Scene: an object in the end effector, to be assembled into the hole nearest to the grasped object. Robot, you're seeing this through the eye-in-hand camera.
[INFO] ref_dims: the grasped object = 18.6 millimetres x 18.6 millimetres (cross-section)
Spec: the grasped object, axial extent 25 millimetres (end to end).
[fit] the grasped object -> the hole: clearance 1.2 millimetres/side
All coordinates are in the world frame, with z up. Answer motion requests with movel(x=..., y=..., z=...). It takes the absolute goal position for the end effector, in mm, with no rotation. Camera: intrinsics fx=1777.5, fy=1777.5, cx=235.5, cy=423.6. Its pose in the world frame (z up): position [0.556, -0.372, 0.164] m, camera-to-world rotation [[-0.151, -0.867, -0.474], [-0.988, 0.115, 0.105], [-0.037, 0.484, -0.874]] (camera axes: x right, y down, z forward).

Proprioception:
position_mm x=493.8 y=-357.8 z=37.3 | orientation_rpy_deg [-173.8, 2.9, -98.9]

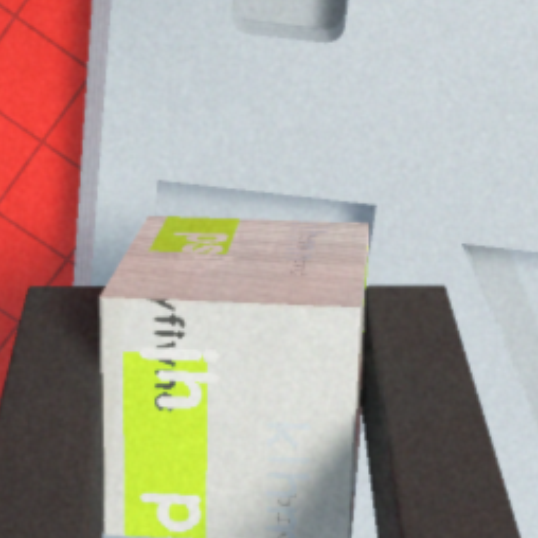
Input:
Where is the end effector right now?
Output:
x=493.8 y=-357.8 z=37.3
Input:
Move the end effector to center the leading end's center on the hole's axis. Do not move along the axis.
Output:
movel(x=487.7, y=-356.2, z=37.3)
